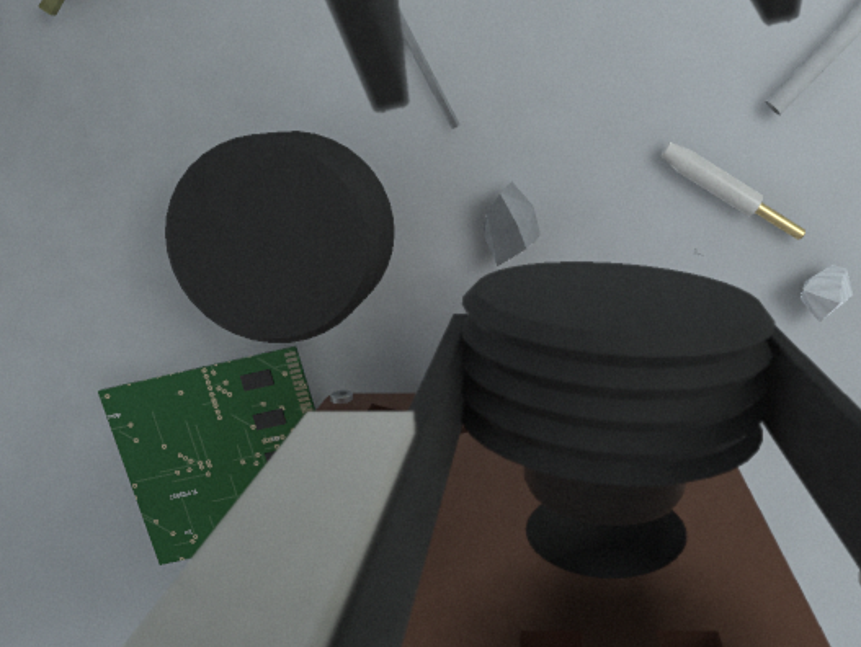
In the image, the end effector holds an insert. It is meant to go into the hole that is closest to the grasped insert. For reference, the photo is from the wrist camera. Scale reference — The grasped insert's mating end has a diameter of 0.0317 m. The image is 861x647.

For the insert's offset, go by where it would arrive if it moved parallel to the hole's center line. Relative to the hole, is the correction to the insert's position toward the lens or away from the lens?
Away from the lens

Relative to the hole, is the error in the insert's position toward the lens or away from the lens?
Toward the lens

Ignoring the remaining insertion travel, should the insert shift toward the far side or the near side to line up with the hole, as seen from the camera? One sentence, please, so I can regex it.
It should shift toward the far side.

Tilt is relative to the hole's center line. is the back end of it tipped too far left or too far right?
right

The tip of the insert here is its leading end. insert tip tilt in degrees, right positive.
-3

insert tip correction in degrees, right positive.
3

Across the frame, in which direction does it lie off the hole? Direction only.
left

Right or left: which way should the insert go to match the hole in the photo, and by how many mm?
Right, 0.7 mm

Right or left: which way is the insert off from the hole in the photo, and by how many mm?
Left, 0.7 mm
